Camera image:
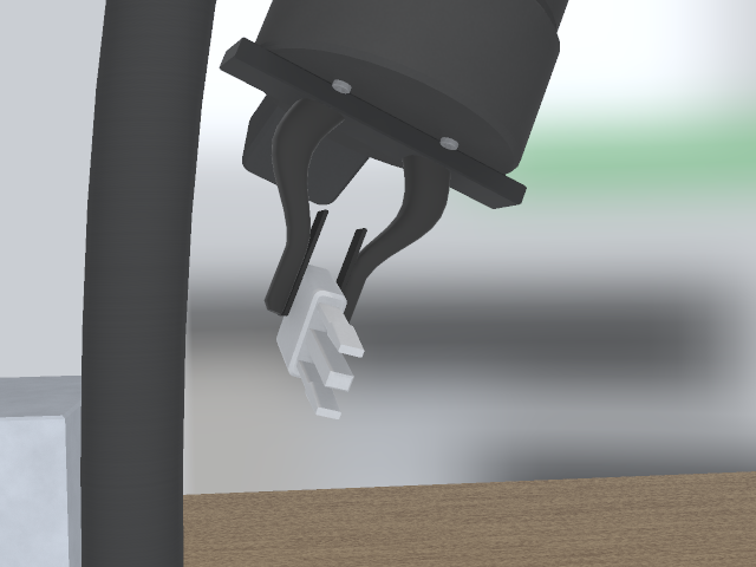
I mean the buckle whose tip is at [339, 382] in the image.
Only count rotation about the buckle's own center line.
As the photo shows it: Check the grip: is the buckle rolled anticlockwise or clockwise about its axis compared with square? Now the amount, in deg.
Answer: anticlockwise, 9 deg

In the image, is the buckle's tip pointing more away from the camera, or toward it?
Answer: toward

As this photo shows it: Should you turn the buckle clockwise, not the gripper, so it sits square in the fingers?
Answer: yes
